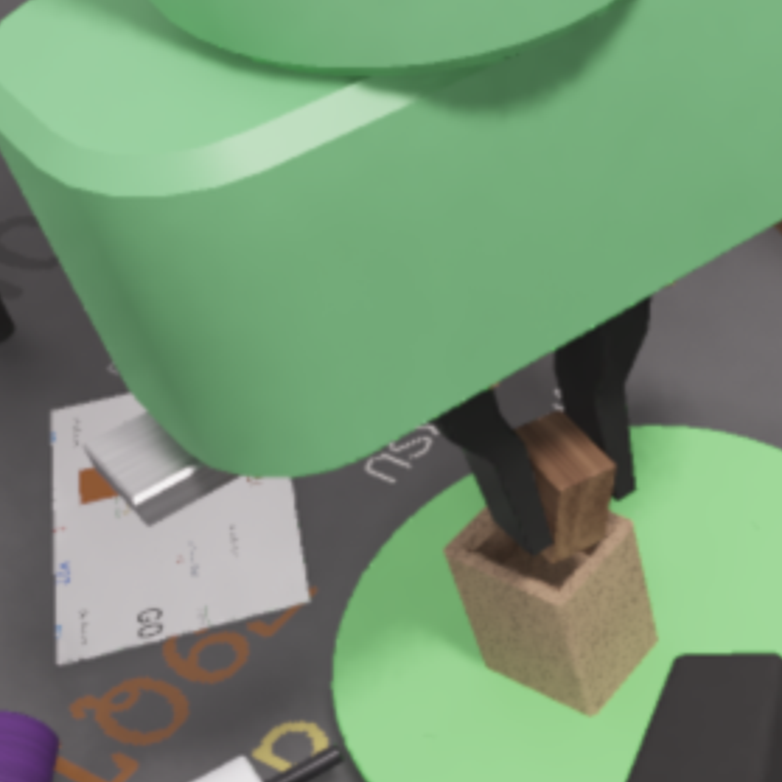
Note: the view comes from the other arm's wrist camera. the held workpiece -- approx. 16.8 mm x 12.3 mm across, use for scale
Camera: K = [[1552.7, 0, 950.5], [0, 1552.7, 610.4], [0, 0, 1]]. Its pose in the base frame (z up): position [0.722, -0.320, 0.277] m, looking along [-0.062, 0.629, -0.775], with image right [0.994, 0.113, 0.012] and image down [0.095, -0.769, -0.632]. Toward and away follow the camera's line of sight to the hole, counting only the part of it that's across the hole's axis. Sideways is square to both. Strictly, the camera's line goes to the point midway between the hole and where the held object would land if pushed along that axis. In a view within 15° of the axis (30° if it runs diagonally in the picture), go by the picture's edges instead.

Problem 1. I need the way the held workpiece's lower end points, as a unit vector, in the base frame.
[-0.25, -0.04, -0.97]

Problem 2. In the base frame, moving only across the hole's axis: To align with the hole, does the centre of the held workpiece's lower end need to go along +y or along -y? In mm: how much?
+y, 2.4 mm

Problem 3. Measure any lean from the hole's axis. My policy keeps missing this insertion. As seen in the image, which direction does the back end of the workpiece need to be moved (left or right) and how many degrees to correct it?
Left, 14 degrees

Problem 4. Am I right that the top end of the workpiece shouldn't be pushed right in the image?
Yes

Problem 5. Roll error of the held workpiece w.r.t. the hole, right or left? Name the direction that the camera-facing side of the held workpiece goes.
Left

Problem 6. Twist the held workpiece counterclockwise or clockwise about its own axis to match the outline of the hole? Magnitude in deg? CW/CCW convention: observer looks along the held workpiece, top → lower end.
Counterclockwise, 17 degrees

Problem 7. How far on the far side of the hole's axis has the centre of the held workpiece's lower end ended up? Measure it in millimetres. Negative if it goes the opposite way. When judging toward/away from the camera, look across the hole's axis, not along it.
-4.2

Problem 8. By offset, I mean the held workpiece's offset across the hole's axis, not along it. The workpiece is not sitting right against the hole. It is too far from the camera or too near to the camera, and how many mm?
Too near to the camera, by 4.2 mm.

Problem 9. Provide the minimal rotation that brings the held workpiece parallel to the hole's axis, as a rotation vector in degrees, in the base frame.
[2, -14, 0]

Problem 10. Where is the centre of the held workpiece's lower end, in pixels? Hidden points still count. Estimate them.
x=552, y=524

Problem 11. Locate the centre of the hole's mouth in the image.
x=539, y=537

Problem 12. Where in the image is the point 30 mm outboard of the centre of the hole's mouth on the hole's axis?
x=507, y=427

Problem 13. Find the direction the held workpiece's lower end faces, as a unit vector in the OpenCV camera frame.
[-0.26, 0.62, 0.74]

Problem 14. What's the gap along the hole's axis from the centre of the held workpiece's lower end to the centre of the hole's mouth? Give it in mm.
6.9 mm

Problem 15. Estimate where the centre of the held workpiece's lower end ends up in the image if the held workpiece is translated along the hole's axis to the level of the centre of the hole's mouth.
x=558, y=548

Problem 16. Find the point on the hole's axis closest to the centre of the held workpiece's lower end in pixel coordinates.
x=532, y=513
